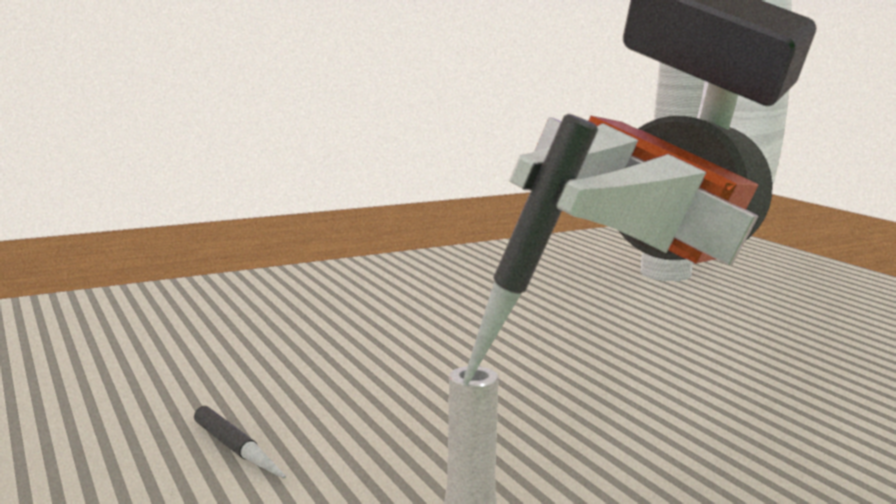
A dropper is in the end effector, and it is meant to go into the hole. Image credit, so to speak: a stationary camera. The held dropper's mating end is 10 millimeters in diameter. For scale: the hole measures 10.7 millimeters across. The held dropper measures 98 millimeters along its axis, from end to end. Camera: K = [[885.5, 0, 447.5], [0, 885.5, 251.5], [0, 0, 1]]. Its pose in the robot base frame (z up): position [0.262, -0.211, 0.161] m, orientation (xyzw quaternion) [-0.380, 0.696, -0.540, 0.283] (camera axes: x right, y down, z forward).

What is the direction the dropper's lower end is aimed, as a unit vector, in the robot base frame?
[0.23, 0.27, -0.93]
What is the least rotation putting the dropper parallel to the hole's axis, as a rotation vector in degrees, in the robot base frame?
[-16, 14, 0]
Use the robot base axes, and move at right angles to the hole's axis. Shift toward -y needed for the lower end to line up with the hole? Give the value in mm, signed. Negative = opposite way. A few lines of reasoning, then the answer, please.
Move to the right ≈ 3.0 mm, along [-0.58, -0.82, 0.00]
Move away from the viewer ≈ 9.4 mm, along [0.82, -0.58, 0.00]
y: 3.0 × -0.82 + 9.4 × -0.58 = -7.9 mm
So: 7.9
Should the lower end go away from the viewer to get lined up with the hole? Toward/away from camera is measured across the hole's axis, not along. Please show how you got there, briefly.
Lower end at [465, 384], hole at [473, 375]
Gap along the axis ≈ 0.5 mm
Pushed straight in, it lands at [464, 385]
Its miss has a component of 10.7 px toward the viewer
Scale that way ≈ 1.14 px/mm
Offset = 10.7 / 1.14 = 9.4 mm
So: yes
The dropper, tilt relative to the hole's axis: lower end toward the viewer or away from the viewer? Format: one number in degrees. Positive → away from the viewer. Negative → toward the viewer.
2
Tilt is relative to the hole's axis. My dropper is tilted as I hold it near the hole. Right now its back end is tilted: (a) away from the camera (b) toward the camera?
b
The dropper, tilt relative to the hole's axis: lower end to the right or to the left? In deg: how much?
left, 21 degrees
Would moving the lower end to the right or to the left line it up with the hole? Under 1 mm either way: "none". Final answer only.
right
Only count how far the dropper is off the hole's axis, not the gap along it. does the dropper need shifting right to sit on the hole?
yes
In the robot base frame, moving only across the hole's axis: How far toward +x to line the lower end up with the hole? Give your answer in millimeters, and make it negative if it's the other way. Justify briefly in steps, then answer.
Move to the right ≈ 3.0 mm, along [-0.58, -0.82, 0.00]
Move away from the viewer ≈ 9.4 mm, along [0.82, -0.58, 0.00]
x: 3.0 × -0.58 + 9.4 × 0.82 = 6.0 mm
So: 6.0
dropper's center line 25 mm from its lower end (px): [492, 321]
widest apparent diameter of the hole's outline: 30 px
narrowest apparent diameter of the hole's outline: 12 px
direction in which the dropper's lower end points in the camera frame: [-0.37, 0.89, 0.28]
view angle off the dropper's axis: 66 degrees
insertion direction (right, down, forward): [-0.02, 0.97, 0.26]
